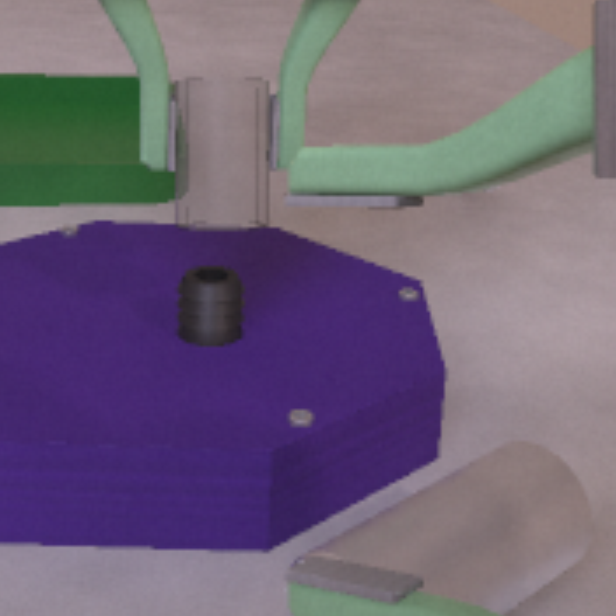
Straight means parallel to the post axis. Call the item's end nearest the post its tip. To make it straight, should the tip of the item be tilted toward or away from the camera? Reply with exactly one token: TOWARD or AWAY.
AWAY
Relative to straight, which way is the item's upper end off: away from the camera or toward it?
Its upper end is off away from the camera.
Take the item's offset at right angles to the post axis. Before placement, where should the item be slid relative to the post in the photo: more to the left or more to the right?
It should be slid more to the left.
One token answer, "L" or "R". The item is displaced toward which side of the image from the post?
R
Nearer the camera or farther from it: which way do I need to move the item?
Farther from it.
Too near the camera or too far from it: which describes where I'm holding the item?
Too near the camera.
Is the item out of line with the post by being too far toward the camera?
Yes
